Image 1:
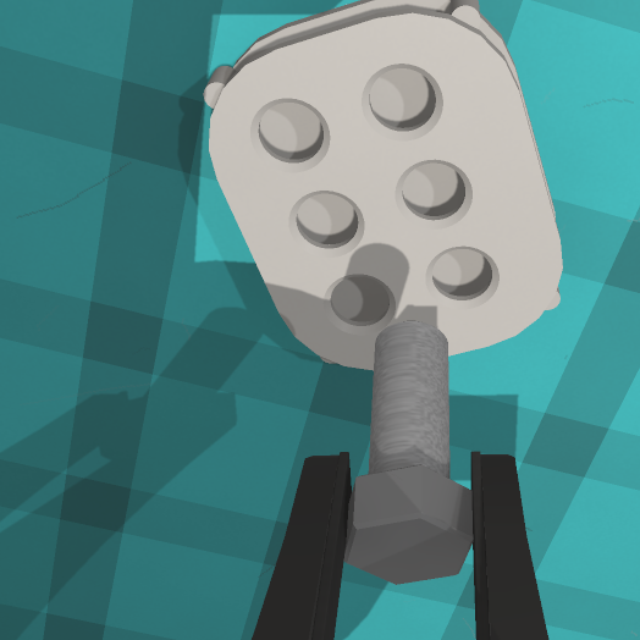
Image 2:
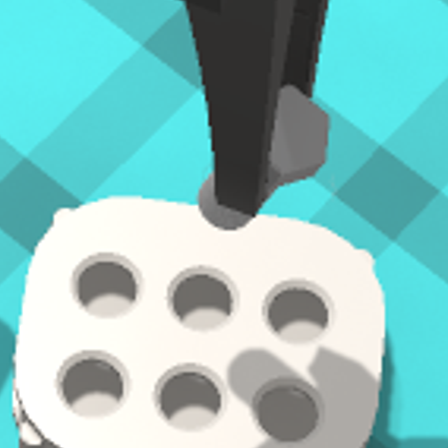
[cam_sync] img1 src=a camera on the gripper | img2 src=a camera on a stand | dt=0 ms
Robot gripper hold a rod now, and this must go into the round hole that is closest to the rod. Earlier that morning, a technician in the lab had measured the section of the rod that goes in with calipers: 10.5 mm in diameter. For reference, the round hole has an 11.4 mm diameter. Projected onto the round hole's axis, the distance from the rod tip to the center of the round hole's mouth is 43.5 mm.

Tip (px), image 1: [411, 339]
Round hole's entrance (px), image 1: [433, 195]
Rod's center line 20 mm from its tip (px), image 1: [409, 452]
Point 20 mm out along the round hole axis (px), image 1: [432, 250]
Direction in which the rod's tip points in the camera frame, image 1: [0.01, -0.72, 0.69]
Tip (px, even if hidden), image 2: [223, 205]
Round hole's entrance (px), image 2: [203, 298]
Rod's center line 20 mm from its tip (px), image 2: [259, 161]
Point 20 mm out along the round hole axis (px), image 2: [212, 250]
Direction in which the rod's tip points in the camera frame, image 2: [-0.29, 0.41, 0.87]
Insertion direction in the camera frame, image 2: [-0.07, 0.51, 0.86]
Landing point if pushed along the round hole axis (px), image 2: [203, 313]
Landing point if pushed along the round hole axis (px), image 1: [417, 201]

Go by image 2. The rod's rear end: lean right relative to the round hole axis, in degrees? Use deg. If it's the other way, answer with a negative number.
13

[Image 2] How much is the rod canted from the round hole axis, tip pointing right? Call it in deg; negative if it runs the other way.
-13

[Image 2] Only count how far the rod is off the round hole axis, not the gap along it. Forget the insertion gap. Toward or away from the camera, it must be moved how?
Away from the camera

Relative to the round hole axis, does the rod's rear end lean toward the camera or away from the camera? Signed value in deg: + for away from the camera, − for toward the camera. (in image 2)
-3

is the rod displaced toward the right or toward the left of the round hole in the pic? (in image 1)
toward the left

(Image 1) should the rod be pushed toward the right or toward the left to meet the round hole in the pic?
toward the right
